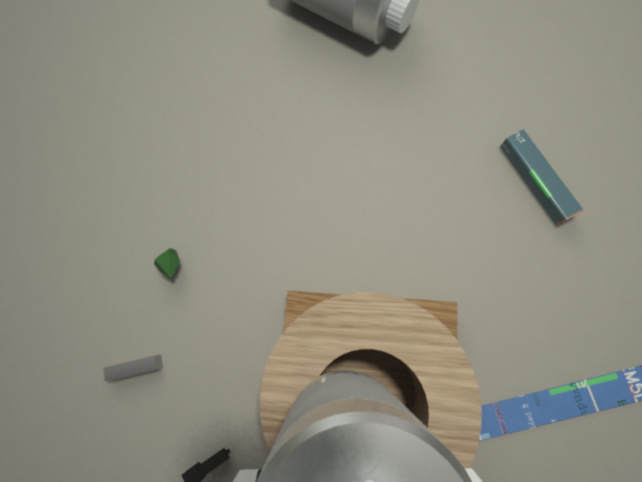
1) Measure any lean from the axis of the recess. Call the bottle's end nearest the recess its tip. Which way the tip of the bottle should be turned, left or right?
It should be turned to the right.
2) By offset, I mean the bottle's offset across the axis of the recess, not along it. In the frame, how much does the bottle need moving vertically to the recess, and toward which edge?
8.6 mm, toward the top edge
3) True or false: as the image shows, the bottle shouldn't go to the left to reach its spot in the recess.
True
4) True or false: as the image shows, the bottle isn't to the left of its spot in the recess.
False
